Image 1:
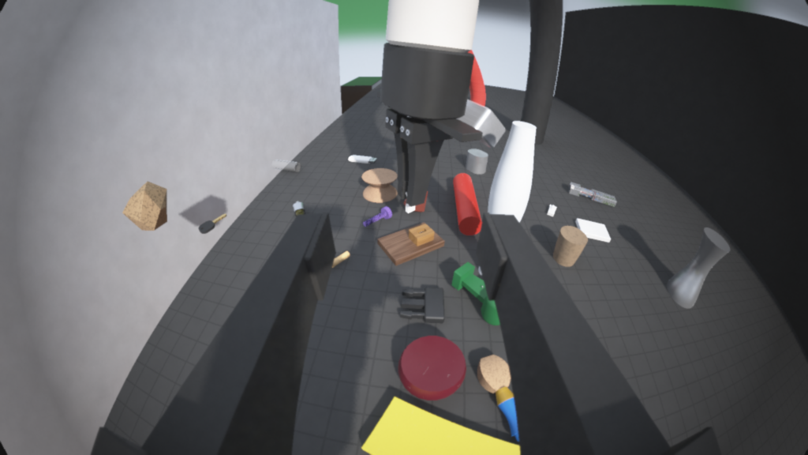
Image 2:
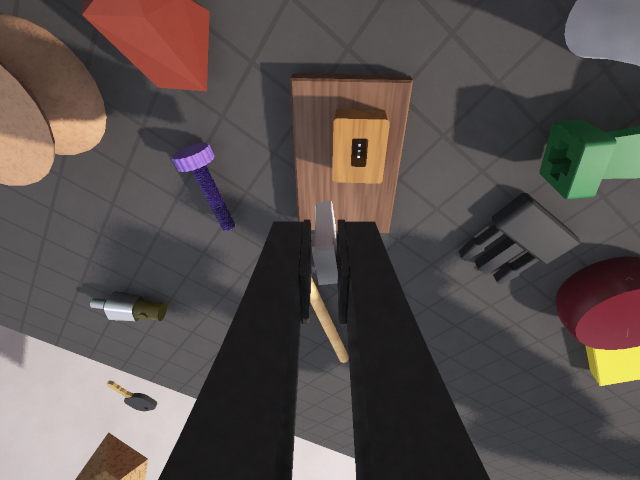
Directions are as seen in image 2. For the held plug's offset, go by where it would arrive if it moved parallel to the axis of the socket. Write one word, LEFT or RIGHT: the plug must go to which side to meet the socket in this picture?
RIGHT
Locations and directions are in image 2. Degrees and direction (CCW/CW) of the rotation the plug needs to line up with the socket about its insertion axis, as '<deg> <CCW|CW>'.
8 CW
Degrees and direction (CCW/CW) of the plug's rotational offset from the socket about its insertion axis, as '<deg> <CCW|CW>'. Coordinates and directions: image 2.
8 CCW
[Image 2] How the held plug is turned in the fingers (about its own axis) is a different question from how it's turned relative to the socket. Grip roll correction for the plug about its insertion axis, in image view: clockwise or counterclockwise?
clockwise
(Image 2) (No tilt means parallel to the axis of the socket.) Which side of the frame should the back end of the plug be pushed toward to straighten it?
Left
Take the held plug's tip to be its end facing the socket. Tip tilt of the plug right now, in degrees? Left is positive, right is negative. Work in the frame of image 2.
+4°
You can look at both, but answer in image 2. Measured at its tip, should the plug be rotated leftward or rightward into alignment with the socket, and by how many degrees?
Rightward, 4°
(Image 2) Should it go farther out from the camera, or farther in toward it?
Farther in toward the camera, 9.1 mm.
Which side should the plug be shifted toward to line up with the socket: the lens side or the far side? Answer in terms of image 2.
the lens side
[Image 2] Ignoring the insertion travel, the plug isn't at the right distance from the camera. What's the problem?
It's too far from the camera.
